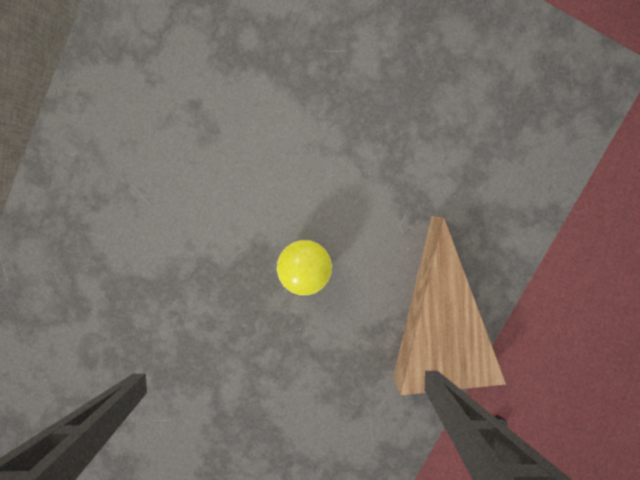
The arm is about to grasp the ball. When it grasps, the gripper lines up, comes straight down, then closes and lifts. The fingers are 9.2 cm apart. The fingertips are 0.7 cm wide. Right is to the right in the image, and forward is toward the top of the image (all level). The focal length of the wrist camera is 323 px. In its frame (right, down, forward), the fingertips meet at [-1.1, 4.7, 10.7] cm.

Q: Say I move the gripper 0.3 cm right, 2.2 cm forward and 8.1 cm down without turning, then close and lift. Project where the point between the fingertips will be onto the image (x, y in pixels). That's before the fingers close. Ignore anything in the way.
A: [304, 266]

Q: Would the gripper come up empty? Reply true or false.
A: true
